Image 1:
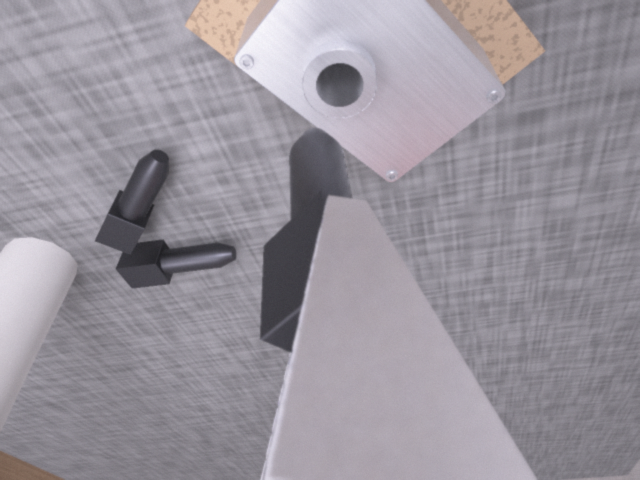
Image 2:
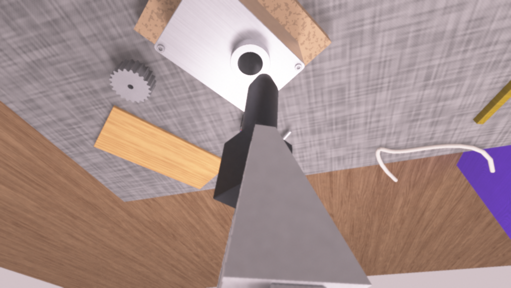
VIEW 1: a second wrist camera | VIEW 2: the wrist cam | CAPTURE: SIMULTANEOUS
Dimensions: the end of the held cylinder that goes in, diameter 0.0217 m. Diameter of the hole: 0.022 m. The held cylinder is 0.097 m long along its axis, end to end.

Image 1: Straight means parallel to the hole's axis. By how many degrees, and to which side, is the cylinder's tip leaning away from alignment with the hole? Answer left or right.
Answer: 4.7 degrees, left
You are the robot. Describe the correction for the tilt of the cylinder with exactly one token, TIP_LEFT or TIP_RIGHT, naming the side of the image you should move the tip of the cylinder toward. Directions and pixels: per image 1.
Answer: TIP_RIGHT
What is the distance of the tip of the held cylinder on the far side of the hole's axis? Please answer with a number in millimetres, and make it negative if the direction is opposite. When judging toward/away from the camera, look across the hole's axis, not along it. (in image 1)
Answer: 6.0
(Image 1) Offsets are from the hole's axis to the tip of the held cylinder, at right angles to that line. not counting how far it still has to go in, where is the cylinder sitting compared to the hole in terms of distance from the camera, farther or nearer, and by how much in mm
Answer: farther, 6.0 mm
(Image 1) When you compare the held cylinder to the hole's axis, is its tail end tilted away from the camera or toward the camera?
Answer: toward
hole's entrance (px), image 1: (339, 85)
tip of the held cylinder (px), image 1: (314, 140)
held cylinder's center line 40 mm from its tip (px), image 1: (321, 199)
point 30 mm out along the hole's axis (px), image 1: (340, 121)
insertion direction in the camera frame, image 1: [0.00, -0.72, 0.69]
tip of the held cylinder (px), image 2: (264, 80)
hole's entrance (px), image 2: (250, 64)
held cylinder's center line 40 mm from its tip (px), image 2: (260, 118)
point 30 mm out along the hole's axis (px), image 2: (249, 83)
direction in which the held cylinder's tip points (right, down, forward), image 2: [0.08, -0.77, 0.63]
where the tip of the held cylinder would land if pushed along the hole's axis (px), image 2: (263, 57)
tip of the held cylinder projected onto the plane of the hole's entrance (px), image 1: (316, 97)
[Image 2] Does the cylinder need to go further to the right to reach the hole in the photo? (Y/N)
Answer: N
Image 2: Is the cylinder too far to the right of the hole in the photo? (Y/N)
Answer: Y
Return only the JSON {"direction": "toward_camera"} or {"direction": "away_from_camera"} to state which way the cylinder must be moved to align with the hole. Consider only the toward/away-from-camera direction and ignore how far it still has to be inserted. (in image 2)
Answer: {"direction": "away_from_camera"}
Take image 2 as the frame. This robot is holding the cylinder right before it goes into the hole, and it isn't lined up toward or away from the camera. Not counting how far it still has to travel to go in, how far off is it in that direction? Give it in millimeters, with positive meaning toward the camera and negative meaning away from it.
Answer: +5.7 mm
